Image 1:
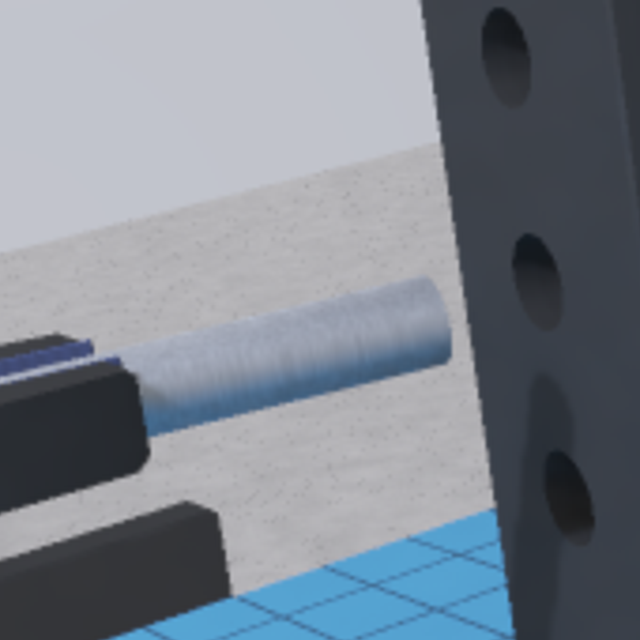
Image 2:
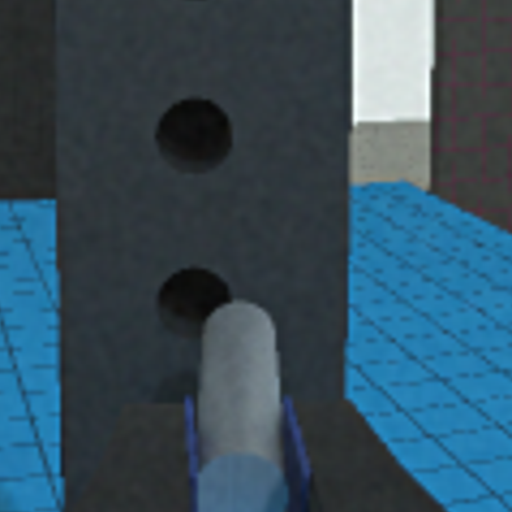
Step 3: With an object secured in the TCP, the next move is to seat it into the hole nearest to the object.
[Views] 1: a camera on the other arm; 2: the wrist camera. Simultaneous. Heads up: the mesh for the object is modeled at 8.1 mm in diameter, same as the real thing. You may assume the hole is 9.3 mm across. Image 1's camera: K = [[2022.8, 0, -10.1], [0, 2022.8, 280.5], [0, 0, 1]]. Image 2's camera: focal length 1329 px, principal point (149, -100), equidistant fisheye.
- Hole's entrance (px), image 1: (537, 282)
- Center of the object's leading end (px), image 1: (433, 319)
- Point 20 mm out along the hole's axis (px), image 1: (334, 330)
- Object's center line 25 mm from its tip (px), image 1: (161, 386)
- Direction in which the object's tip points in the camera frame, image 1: [0.97, -0.23, 0.12]
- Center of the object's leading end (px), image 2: (239, 335)
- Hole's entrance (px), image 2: (194, 304)
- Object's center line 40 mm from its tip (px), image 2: (239, 492)
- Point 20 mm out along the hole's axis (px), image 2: (200, 358)
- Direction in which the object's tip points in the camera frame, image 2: [0.06, -0.02, 1.00]
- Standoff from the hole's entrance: 12.5 mm
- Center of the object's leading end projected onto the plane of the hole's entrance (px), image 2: (232, 303)
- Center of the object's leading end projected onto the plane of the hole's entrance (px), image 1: (562, 289)
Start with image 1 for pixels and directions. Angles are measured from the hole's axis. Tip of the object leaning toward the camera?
Yes
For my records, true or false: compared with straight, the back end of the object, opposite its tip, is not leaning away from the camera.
False
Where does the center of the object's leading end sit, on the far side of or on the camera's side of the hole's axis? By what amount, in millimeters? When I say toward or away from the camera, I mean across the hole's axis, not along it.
Camera's side, 4.5 mm
